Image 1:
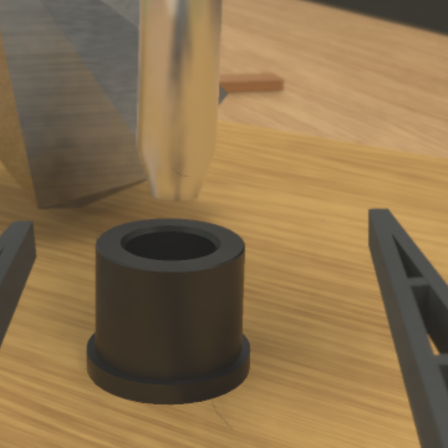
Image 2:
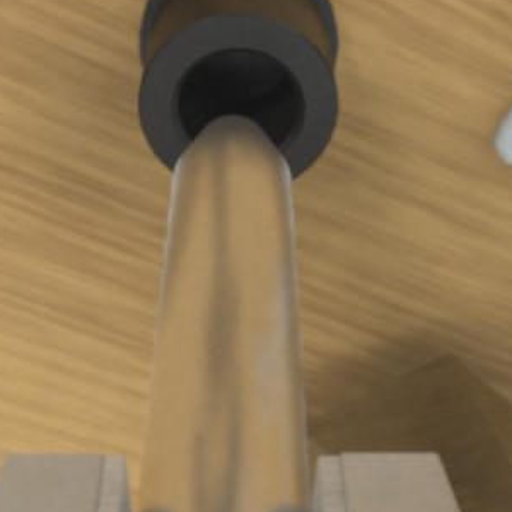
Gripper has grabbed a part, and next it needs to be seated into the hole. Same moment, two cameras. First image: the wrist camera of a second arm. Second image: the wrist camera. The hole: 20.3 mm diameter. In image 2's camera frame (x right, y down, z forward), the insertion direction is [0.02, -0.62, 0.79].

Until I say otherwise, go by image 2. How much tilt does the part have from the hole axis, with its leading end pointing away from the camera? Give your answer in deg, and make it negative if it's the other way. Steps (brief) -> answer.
If it were straight, the part would be seen about 29° from end-on
It's seen about 32° from end-on
Its back end leans 32 - 29 = 3° farther from the camera, so its leading end points closer to the camera
So: -3
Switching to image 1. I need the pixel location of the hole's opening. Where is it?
[170, 242]
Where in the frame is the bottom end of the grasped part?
[175, 194]
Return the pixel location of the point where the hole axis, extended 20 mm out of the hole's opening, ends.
[172, 156]
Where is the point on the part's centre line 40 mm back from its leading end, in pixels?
[180, 14]
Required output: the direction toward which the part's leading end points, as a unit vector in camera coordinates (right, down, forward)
[-0.04, 0.98, 0.18]
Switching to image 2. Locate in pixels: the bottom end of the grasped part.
[232, 145]
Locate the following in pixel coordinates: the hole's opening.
[238, 111]
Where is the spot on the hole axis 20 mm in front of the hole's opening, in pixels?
[237, 173]
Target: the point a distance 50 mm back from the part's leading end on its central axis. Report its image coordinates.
[227, 375]
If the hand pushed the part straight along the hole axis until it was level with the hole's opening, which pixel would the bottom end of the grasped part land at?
[233, 111]
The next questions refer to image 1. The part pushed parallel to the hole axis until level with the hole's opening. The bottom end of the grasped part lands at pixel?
[174, 242]
